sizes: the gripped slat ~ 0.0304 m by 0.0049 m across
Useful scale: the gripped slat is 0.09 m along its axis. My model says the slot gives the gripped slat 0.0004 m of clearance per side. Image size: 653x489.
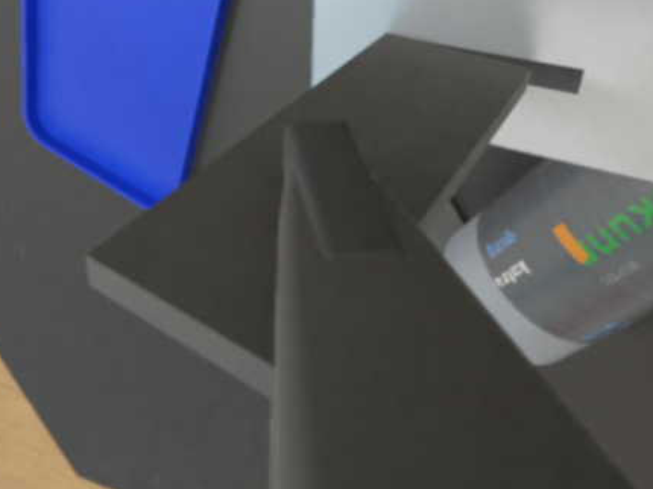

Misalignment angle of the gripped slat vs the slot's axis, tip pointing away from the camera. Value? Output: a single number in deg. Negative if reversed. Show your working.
Tip at [453, 60]
50 mm back along its center line: [343, 168]
If it were straight, that would be at [373, 197]
The difference has a component of 10.4 px nearer to the camera
At about 4.88 px/mm, that's 10.4 / 4.88 = 2.1 mm
Its rear end leans asin(2.1 / 50) = 2° that way, so its tip points further from the camera
Final answer: +2
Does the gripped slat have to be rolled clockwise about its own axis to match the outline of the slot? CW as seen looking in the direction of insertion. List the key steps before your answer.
Across its tip, its midline runs from [385, 42] to [529, 80]
Matched to the slot, that would run from [385, 44] to [529, 77]
So it's rolled about 2° clockwise
Final answer: No
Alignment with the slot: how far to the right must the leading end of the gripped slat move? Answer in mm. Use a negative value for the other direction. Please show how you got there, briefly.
Tip at [453, 60], slot at [497, 66]
Gap along the axis ≈ 1.9 mm
Pushed straight in, it lands at [455, 56]
Its miss has a component of 42.2 px to the left
Scale that way ≈ 5.02 px/mm
Offset = 42.2 / 5.02 = 8.4 mm
Final answer: +8.4
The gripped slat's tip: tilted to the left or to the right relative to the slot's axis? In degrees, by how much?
7° right
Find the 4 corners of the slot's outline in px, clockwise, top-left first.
[423, 41], [585, 69], [577, 94], [420, 64]
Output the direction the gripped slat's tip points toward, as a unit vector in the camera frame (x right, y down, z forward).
[0.59, -0.40, 0.70]
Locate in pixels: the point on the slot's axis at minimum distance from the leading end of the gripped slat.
[495, 70]
